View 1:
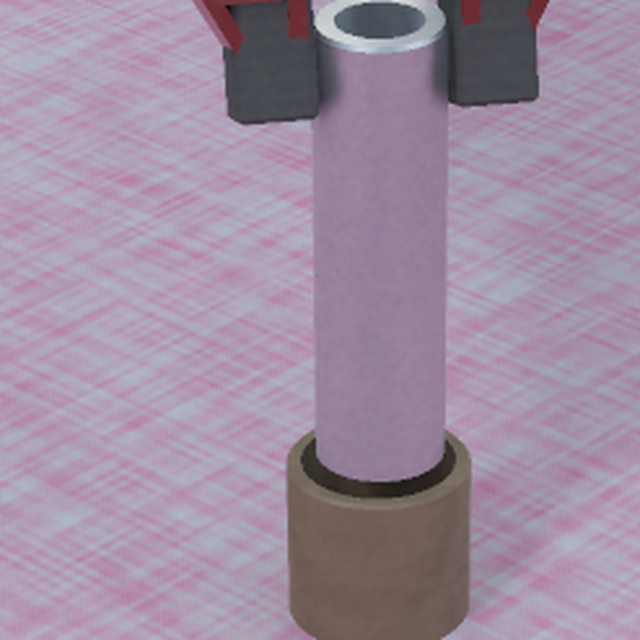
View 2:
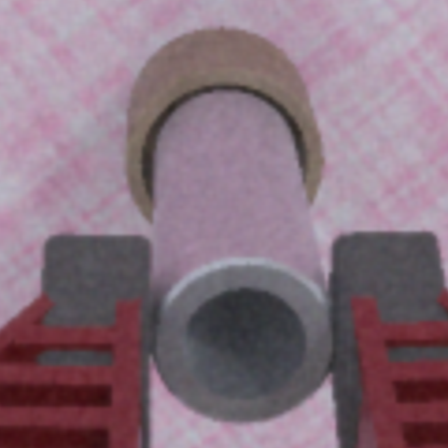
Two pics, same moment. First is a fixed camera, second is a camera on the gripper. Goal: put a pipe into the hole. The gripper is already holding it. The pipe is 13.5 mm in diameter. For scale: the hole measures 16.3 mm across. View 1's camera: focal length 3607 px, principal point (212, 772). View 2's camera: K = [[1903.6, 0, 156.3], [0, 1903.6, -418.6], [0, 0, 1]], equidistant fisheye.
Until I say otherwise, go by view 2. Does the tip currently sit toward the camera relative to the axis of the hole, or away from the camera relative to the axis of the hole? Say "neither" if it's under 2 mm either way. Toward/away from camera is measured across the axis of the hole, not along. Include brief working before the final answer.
View 2: tip at (225, 157), hole at (224, 163)
View 1: tip at (380, 448), hole at (378, 458)
Let g be the gap along the axis, d the offset away from view 2's camera, and s the offset to the right in view 2
s ≈ 0.1 mm
In view 2 it looks -0.6 mm out along the axis: 0.29 g + 0.96 d = -0.6
In view 1 it looks 1.1 mm out along the axis: 0.86 g + 0.49 d - 0.13 s = 1.1
Solving: g = 2.0 mm, d = -1.2 mm
Answer: neither

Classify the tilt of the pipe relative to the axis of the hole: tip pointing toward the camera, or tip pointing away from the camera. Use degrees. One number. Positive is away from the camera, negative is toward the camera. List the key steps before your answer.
Tip at (225, 157)
30 mm back along its center line: (236, 262)
If it were straight, that would be at (237, 262)
The difference has a component of 0.2 px toward the camera
At about 11.36 px/mm, that's 0.2 / 11.36 = 0.0 mm
Its back end leans asin(0.0 / 30) = 0° that way
Answer: 0

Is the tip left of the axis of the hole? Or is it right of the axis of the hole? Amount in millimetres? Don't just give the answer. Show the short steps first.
Tip at (225, 157), hole at (224, 163)
Gap along the axis ≈ 1.9 mm
Pushed straight in, it lands at (224, 152)
Its miss has a component of 1.5 px right
Scale that way ≈ 10.29 px/mm
Offset = 1.5 / 10.29 = 0.1 mm
Answer: Right, 0.1 mm
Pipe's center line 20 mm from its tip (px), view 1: (379, 277)
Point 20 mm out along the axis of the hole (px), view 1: (377, 289)
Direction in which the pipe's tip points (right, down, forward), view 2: [0.01, 0.01, 1.00]
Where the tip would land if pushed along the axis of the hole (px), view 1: (380, 464)

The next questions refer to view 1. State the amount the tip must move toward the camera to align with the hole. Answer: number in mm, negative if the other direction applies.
-1.2
